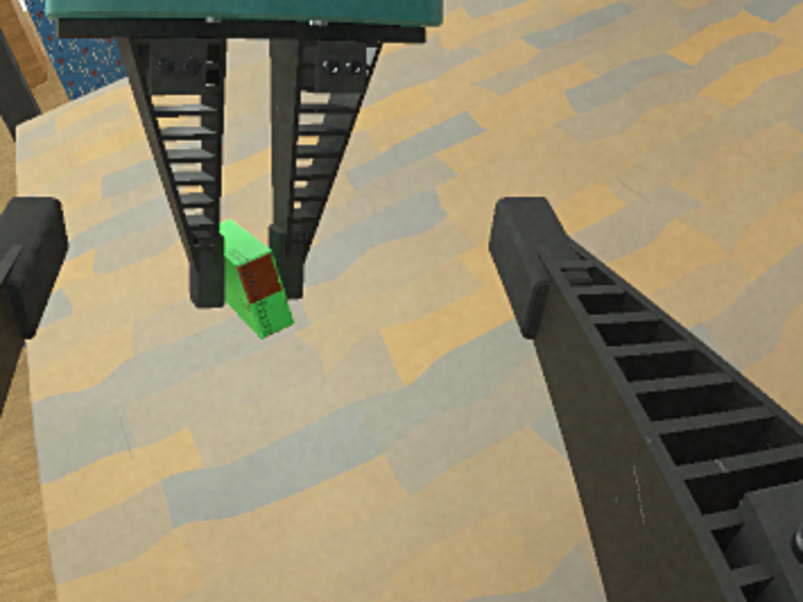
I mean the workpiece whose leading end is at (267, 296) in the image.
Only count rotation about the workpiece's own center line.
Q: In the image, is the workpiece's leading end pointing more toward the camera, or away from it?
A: Toward
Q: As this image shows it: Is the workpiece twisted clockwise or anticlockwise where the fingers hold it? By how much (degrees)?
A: Anticlockwise, 19°
